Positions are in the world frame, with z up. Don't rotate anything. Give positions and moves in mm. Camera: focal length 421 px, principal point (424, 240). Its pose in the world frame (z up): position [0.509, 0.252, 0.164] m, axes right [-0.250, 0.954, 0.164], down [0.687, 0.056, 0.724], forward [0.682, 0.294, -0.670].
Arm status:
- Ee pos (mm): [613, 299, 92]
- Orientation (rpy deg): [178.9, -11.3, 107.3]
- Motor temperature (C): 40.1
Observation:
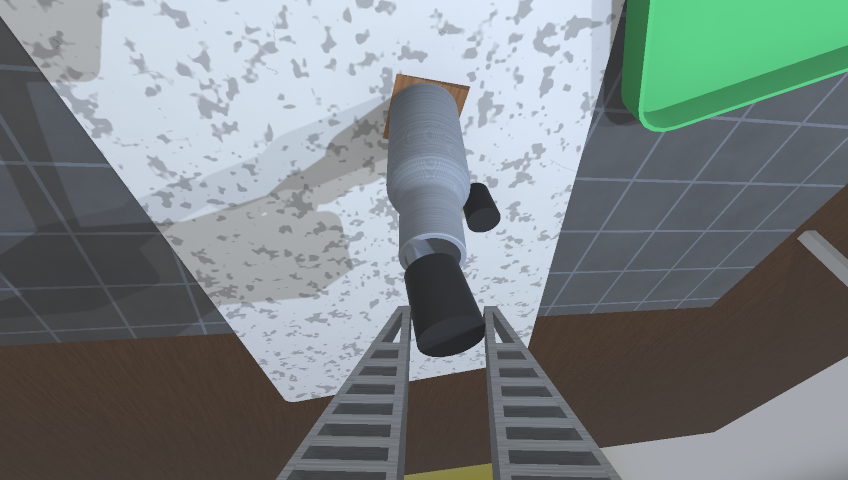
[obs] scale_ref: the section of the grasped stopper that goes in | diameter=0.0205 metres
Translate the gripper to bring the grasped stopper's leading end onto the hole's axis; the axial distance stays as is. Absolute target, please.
[618, 301, 92]
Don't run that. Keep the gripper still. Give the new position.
[613, 299, 92]
